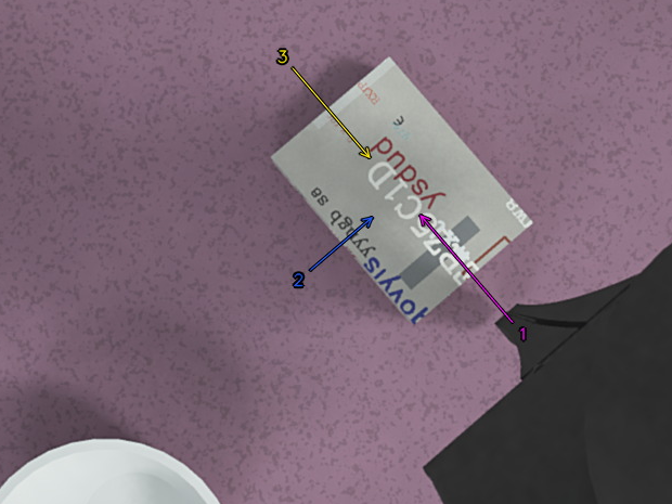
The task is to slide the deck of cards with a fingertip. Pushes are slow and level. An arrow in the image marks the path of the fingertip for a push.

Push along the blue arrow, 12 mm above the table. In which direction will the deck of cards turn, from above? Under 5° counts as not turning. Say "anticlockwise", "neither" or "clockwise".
neither
